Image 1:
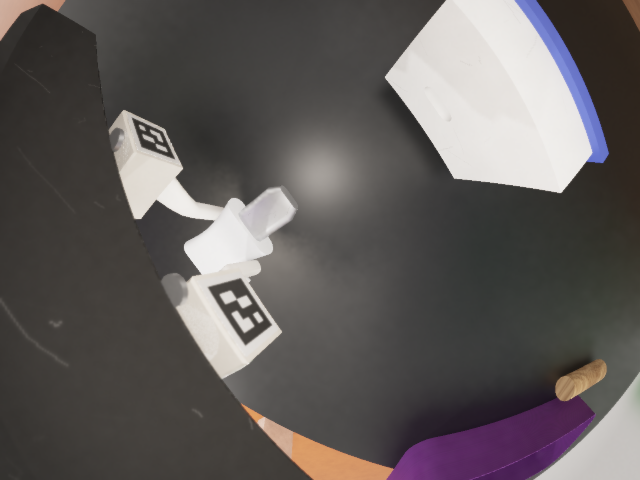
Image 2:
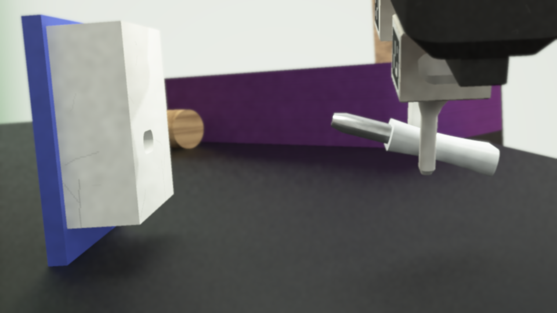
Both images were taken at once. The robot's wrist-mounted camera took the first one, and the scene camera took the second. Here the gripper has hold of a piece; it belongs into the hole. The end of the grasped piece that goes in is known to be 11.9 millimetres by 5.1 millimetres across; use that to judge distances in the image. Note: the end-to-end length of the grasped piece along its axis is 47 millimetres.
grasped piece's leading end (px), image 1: (289, 197)
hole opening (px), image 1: (437, 104)
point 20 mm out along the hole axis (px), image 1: (392, 135)
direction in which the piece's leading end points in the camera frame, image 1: [0.78, -0.46, -0.43]
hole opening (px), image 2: (148, 141)
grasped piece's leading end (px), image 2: (332, 119)
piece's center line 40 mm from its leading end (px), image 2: (466, 153)
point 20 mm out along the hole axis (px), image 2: (213, 137)
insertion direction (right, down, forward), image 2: [-1.00, 0.06, 0.05]
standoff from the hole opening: 56.0 mm
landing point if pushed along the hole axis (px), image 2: (144, 132)
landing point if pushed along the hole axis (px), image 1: (435, 91)
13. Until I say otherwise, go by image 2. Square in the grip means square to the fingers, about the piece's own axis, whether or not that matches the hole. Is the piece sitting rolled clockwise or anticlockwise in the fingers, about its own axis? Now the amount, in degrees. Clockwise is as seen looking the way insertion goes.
clockwise, 17°
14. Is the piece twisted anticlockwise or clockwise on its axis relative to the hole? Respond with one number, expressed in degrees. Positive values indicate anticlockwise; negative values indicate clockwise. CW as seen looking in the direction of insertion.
2
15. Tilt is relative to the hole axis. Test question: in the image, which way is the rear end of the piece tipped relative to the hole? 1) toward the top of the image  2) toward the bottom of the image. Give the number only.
2
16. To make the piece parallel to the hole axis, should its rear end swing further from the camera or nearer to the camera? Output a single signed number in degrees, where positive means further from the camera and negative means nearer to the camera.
1
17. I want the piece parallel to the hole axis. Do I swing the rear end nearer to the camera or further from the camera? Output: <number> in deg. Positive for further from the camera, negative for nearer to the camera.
1
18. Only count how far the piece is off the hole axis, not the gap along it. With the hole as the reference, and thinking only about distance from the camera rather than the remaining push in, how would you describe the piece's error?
Closer to the camera than the target
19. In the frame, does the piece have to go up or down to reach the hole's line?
It has to go down in the frame.
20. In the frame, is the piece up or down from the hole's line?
It's up from the line in the frame.
